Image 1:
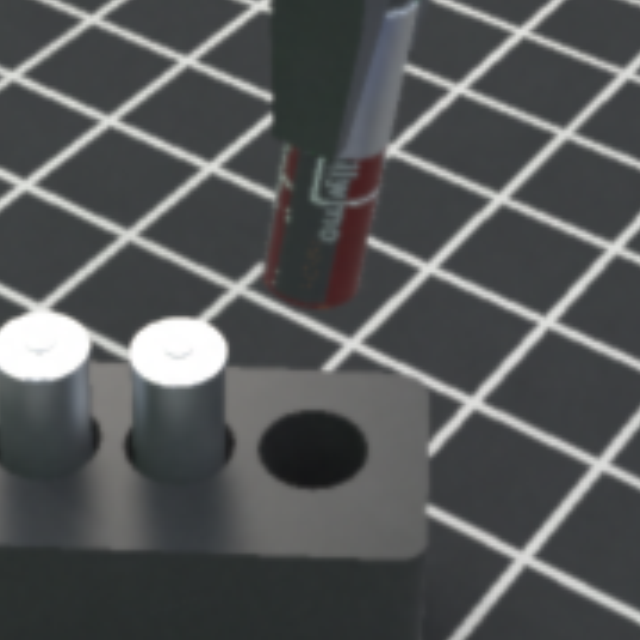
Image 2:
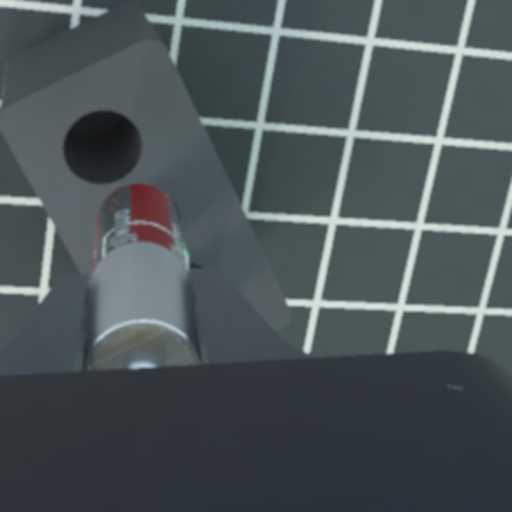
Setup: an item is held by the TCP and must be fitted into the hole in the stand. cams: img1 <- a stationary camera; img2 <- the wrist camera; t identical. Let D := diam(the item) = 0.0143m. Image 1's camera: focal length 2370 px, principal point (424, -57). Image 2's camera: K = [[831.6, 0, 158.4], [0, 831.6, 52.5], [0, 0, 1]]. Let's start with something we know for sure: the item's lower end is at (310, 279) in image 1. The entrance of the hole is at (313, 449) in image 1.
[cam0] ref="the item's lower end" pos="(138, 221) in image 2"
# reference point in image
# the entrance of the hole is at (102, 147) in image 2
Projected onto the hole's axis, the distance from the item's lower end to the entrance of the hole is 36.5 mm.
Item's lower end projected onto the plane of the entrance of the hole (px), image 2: (117, 146)
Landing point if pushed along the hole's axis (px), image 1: (305, 462)
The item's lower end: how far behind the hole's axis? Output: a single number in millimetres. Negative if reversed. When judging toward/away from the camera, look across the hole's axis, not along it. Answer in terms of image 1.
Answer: -2.9
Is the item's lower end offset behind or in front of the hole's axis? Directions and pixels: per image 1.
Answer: In front
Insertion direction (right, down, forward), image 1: [-0.05, 0.84, 0.54]
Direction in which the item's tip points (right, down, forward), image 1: [-0.18, 0.86, 0.48]
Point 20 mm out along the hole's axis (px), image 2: (111, 185)
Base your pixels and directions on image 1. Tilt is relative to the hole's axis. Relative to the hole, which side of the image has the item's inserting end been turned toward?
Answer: Left
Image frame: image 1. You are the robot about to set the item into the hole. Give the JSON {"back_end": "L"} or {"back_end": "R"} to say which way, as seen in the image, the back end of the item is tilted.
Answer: {"back_end": "R"}
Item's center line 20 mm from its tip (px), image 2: (139, 269)
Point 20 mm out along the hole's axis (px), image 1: (316, 351)
